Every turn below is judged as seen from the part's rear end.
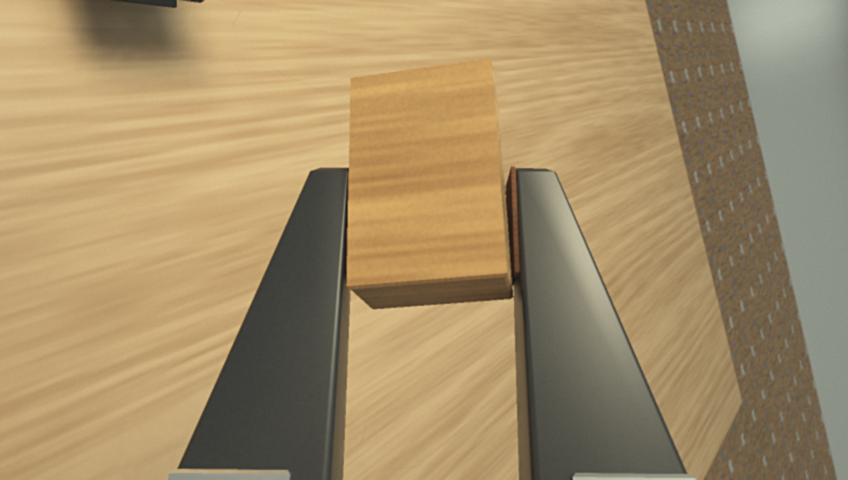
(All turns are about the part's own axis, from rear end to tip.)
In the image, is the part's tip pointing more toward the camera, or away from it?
away

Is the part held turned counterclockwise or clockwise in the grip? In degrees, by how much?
10.6° counterclockwise
